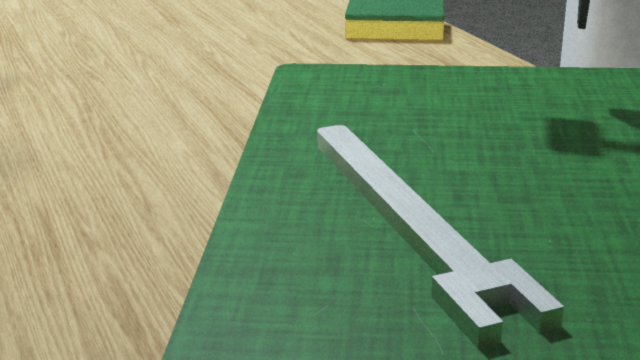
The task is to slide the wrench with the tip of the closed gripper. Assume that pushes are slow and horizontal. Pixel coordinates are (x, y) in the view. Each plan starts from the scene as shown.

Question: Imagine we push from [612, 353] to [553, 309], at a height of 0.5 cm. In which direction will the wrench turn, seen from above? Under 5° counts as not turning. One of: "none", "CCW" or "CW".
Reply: none

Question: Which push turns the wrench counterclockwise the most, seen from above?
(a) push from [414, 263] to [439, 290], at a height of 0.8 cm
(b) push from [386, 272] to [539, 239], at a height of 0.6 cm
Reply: (b)

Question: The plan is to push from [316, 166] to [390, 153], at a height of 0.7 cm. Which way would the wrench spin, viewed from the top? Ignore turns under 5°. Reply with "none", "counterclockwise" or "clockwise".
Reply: clockwise
